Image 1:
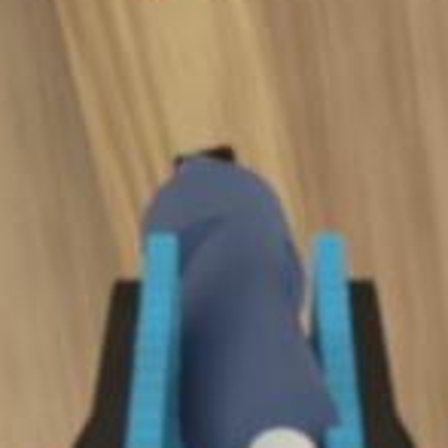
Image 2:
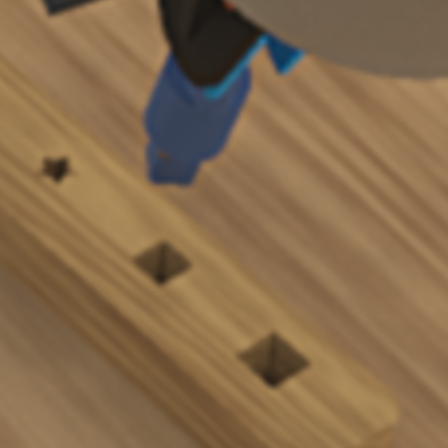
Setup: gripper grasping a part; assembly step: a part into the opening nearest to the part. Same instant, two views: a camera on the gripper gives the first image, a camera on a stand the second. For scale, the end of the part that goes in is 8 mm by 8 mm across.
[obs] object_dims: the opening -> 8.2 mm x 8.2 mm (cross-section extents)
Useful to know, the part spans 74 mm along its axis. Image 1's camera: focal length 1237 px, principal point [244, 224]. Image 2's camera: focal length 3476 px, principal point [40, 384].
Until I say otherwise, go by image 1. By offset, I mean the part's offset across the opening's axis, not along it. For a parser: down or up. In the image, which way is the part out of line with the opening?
up
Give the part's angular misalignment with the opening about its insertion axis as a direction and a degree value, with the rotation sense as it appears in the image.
clockwise 36 deg
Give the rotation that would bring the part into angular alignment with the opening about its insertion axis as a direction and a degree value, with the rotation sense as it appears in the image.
anticlockwise 36 deg
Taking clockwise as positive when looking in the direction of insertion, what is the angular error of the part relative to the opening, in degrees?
36°
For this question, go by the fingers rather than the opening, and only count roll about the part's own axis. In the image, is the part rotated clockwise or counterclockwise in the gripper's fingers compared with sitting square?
clockwise
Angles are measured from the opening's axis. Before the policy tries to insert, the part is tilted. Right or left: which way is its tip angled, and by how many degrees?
Left, 3 degrees
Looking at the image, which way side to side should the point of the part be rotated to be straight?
Right
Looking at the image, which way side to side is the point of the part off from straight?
Left
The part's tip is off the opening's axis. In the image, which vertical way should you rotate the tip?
Down
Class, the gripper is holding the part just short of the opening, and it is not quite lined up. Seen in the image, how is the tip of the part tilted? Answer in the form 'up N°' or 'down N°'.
up 12°
